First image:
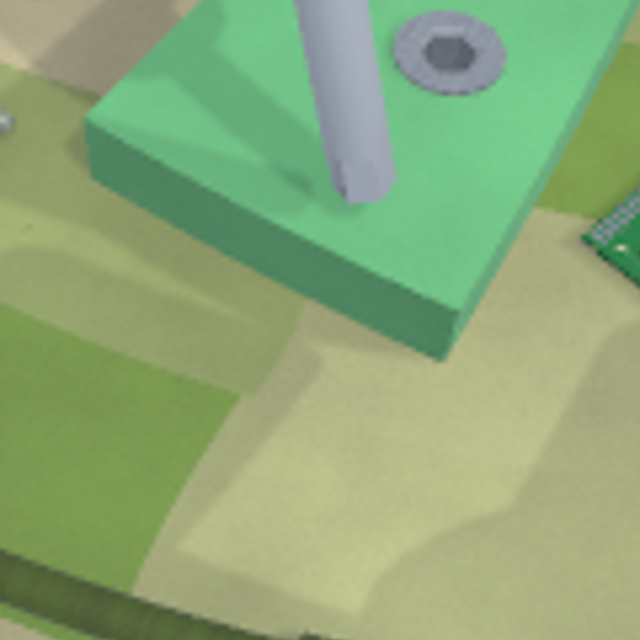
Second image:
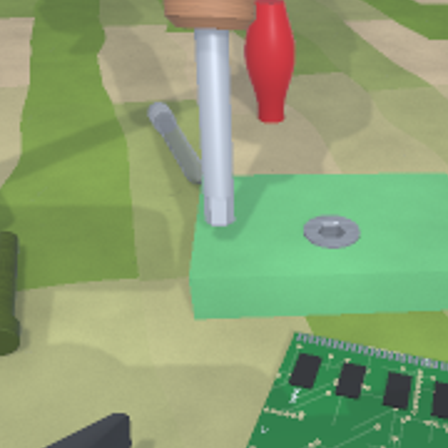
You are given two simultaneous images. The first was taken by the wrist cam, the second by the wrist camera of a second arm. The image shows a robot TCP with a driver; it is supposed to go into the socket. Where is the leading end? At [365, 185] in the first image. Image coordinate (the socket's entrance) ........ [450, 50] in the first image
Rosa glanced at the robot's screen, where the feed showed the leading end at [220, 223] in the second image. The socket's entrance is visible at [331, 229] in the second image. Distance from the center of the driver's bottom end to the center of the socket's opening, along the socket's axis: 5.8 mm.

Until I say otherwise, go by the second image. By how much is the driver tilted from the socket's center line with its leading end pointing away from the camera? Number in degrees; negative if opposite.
-14
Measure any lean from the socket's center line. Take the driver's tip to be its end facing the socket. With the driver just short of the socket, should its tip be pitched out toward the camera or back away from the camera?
Back away from the camera
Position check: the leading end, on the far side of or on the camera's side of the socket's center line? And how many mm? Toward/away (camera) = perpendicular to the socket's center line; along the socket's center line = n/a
Camera's side, 5 mm
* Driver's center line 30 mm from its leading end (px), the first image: [337, 39]
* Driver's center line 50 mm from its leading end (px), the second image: [212, 64]
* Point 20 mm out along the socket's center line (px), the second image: [334, 179]
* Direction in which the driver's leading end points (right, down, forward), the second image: [-0.04, 0.90, 0.43]
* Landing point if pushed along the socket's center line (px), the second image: [221, 237]
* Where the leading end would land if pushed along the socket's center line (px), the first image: [362, 206]
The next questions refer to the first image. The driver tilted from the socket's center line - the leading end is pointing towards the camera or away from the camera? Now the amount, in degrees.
Towards, 6°
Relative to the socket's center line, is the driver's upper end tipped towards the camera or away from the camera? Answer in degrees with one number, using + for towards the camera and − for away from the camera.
-6
